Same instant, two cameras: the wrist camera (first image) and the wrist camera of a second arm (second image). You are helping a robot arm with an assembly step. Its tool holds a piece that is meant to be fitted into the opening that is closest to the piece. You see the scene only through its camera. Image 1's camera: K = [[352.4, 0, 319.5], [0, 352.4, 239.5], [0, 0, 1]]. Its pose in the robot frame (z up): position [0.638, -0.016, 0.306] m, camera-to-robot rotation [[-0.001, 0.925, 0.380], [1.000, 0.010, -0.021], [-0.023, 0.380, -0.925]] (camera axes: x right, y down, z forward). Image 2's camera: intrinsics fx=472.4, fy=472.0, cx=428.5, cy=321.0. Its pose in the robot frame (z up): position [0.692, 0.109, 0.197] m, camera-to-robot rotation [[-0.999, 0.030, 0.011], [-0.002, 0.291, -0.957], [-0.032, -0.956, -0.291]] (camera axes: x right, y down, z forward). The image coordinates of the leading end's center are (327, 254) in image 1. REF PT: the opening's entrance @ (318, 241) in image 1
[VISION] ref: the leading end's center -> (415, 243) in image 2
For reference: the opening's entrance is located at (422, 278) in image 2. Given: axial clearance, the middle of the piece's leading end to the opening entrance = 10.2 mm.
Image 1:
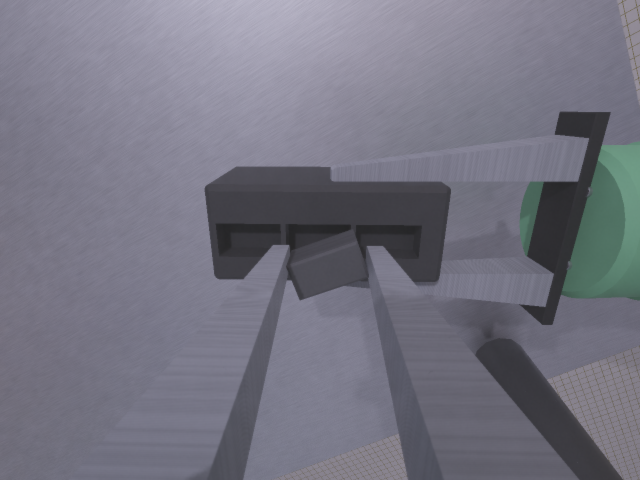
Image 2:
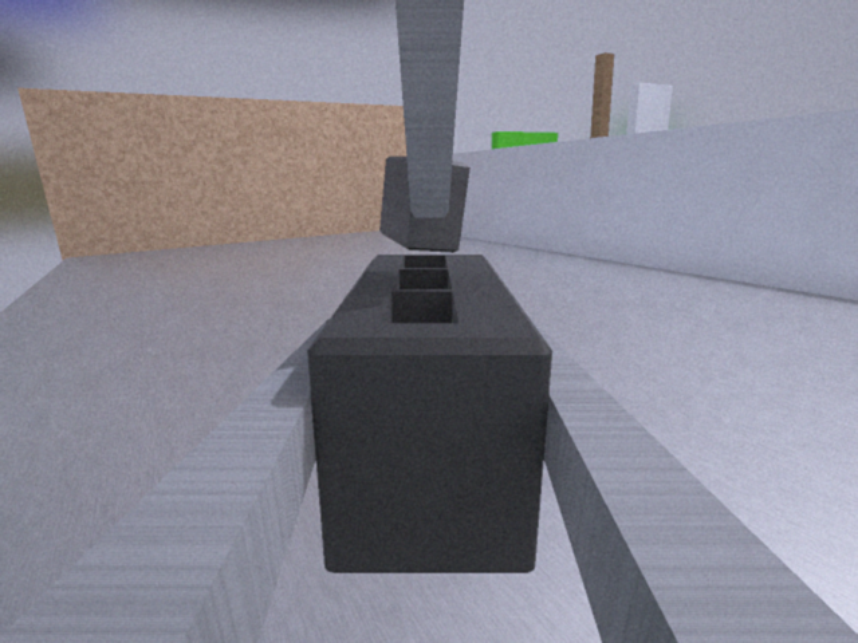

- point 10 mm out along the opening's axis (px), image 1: (317, 250)
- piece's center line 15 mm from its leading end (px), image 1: (327, 266)
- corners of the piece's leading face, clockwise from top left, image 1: (294, 251), (351, 231), (360, 258), (304, 277)
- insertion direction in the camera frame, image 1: [0.02, -0.35, 0.94]
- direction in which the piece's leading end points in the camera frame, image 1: [0.02, -0.24, 0.97]
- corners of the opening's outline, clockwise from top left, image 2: (399, 269), (448, 269), (452, 289), (392, 289)
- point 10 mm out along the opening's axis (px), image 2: (422, 241)
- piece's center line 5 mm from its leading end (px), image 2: (418, 224)
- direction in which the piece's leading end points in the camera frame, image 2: [-0.12, 0.95, 0.29]
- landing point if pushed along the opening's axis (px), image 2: (416, 281)
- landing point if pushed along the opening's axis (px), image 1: (327, 245)

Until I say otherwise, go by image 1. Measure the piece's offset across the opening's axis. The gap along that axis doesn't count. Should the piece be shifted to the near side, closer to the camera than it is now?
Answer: Yes

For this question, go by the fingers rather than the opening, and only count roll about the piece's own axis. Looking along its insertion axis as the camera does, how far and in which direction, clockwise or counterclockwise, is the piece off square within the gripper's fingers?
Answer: It's 20° counterclockwise off square in the fingers.

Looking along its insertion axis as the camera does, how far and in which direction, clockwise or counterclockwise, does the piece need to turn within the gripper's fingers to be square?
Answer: It needs to turn 20° clockwise in the fingers.

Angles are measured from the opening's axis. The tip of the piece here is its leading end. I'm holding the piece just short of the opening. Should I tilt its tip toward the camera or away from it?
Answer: Toward the camera.

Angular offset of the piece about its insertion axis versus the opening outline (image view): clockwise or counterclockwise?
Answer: counterclockwise

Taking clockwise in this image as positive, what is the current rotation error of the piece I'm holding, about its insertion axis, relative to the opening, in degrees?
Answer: -20°

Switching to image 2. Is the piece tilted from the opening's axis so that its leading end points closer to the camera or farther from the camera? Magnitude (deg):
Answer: 0°

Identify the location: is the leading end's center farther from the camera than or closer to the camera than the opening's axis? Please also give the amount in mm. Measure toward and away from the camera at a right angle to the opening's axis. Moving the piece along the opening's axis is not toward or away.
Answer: 4.0 mm closer

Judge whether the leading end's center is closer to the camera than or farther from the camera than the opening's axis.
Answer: closer
